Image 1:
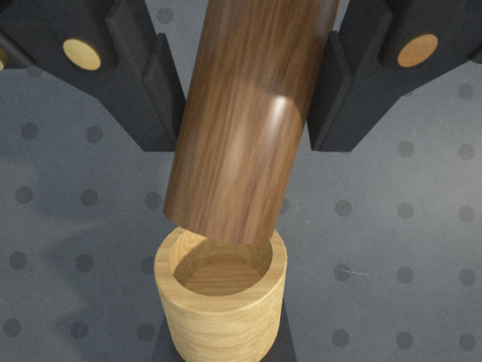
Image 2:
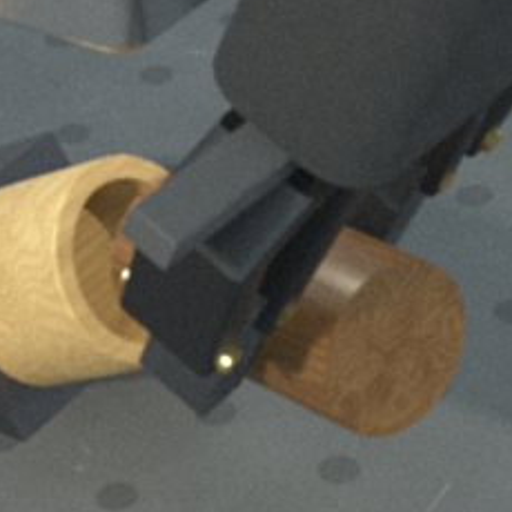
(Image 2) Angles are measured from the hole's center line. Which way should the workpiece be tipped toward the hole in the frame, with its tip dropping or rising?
dropping

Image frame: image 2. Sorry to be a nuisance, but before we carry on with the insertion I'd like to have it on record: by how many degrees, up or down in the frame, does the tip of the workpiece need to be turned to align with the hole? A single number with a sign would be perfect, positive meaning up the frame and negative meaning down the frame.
-24°

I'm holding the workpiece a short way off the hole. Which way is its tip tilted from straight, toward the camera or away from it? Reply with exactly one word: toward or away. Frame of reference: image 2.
away

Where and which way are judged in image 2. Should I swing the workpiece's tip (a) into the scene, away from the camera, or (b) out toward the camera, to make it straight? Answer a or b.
b

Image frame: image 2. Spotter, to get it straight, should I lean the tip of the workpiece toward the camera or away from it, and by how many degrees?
Toward the camera, 9°
